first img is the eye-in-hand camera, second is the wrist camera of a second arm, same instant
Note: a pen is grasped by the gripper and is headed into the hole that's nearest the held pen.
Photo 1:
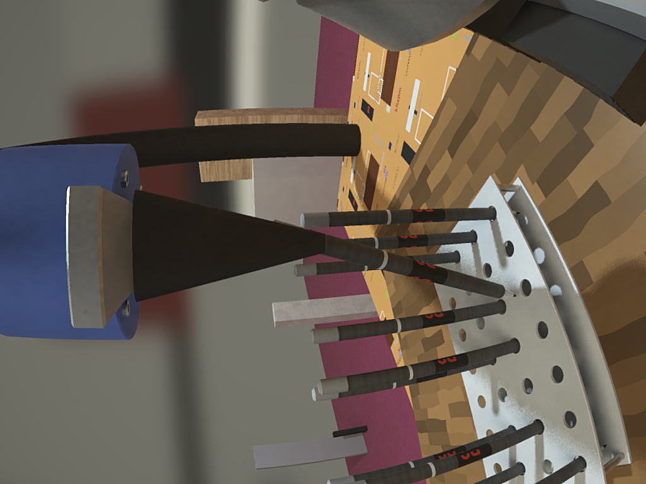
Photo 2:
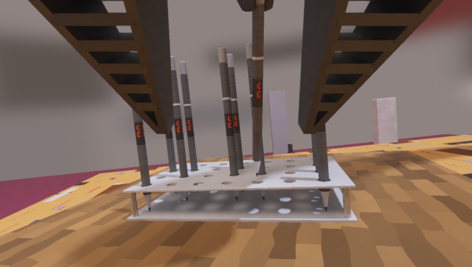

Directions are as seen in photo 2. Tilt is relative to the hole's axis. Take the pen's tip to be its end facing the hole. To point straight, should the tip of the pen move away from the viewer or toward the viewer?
toward
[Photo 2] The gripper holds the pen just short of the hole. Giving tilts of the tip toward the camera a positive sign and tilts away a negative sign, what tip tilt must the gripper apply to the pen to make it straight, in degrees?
+21°
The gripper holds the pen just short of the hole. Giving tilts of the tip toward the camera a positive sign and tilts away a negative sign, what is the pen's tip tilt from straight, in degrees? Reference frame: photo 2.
-21°
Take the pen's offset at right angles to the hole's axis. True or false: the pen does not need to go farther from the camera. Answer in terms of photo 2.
True
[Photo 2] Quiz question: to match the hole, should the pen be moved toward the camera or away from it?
Toward it
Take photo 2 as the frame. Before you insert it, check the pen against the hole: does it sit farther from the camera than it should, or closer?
Farther
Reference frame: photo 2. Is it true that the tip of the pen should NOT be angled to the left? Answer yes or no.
yes
